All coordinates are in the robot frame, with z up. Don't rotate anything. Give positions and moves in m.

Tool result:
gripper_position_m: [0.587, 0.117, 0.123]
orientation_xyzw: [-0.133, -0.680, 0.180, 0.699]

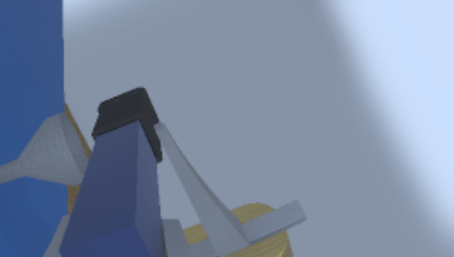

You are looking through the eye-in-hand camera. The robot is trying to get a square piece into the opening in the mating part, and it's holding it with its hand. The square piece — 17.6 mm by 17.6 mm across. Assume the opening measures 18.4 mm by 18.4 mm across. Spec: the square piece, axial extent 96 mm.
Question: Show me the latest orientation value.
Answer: [-0.133, -0.680, 0.180, 0.699]
